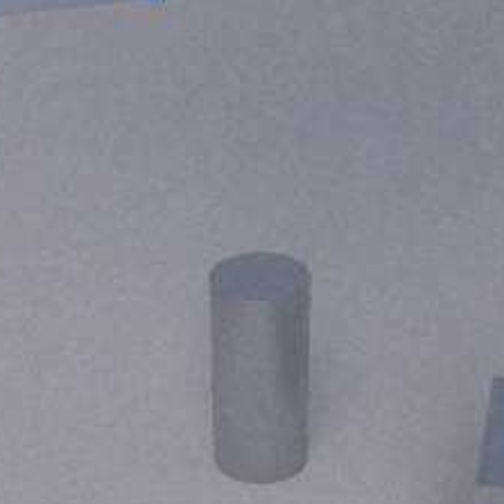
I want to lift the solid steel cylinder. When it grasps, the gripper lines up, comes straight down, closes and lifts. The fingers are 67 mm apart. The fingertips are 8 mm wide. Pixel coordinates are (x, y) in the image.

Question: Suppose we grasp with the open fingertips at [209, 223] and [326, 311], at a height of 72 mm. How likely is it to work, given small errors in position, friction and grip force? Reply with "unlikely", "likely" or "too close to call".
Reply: unlikely
